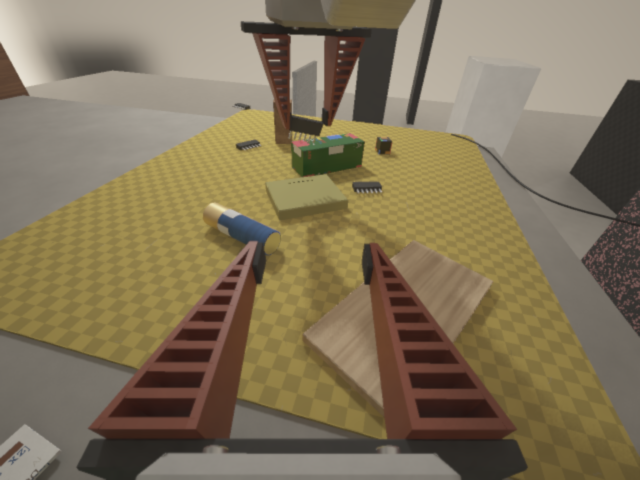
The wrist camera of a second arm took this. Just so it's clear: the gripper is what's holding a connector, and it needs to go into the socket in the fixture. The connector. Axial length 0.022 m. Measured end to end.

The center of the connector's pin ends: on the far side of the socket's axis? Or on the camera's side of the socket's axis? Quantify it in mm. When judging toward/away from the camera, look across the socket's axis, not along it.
Can't tell exactly from this view: probably between 7.0 mm to the camera's side and 3.0 mm to the far side. I'd look again from closer, or from another side.
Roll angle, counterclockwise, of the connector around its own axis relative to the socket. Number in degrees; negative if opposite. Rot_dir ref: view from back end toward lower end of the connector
-1
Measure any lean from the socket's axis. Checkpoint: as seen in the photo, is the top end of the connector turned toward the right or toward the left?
right
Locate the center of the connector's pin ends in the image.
[301, 140]
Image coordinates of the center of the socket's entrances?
[301, 181]
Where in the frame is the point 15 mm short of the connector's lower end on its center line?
[305, 126]
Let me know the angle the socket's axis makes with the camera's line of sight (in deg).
63
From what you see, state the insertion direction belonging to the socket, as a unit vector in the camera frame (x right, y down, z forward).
[-0.05, 0.79, 0.62]
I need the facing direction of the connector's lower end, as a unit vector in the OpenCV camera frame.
[-0.33, 0.72, 0.61]
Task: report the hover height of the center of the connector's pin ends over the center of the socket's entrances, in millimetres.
44.3
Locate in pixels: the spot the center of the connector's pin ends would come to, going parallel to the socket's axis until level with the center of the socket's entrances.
[301, 181]
